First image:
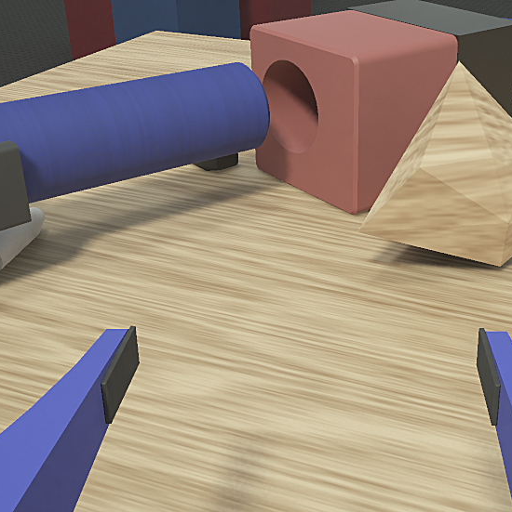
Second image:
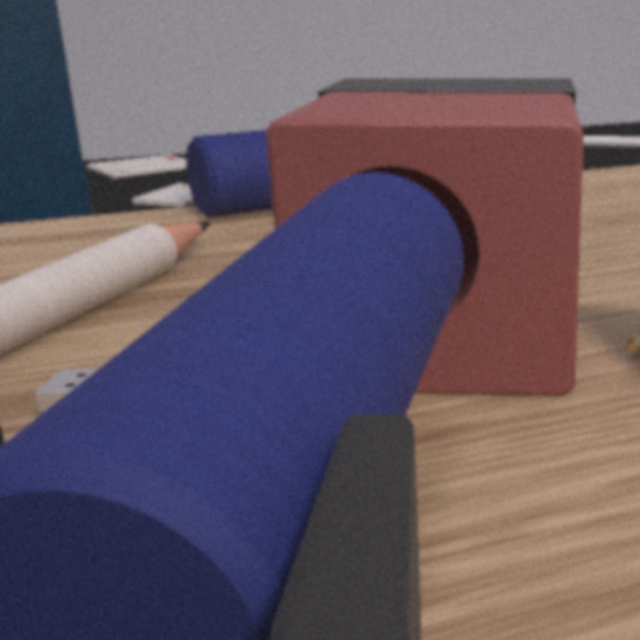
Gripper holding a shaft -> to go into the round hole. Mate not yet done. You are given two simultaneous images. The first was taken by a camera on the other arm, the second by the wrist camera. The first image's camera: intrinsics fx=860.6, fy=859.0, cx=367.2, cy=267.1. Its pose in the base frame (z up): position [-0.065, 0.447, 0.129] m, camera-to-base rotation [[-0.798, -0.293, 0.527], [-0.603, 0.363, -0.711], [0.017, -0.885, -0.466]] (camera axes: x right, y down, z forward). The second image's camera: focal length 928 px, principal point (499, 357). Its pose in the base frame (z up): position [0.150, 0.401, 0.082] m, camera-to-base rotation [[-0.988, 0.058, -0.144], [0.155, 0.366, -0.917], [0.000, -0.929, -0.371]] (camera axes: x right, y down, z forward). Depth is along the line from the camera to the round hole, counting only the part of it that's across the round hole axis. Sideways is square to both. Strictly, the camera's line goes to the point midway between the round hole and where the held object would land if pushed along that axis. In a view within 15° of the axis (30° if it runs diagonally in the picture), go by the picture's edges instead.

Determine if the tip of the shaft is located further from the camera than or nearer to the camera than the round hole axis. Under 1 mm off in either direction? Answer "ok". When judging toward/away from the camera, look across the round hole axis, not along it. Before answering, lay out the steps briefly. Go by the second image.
The second image: leading end at (381, 254), round hole at (394, 251)
The first image: leading end at (249, 105), round hole at (289, 107)
Let g be the gap along the axis, d the offset away from the second image's camera, and s the offset to the right in the second image
s ≈ -1.9 mm
In the second image it looks 1.6 mm out along the axis: 0.3 g + 0.95 d + 0.02 s = 1.6
In the first image it looks 13.6 mm out along the axis: 0.82 g + 0.45 d - 0.35 s = 13.6
Solving: g = 17.9 mm, d = -3.9 mm
Answer: nearer
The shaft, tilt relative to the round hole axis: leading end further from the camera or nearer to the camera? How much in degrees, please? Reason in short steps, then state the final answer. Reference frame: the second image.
If it were straight, the shaft would be seen about 18° from end-on
It's seen about 20° from end-on
Its rear end leans 20 - 18 = 2° further from the camera, so its leading end points nearer to the camera
Answer: 2° nearer
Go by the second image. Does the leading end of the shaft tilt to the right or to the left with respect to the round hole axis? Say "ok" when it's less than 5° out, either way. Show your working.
Leading end at (381, 254)
50 mm back along its center line: (306, 355)
If it were straight, that would be at (322, 355)
The difference has a component of 14.1 px to the left
At about 7.61 px/mm, that's 14.1 / 7.61 = 1.9 mm
Its rear end leans asin(1.9 / 50) = 2° that way, so its leading end points to the right
Answer: ok
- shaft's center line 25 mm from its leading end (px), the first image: (186, 118)
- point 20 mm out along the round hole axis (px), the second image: (378, 280)
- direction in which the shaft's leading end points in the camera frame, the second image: [0.08, -0.37, 0.92]
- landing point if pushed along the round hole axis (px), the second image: (395, 230)
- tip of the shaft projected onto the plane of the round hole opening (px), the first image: (289, 96)
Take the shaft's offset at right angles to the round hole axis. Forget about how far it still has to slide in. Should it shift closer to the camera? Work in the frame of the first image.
No
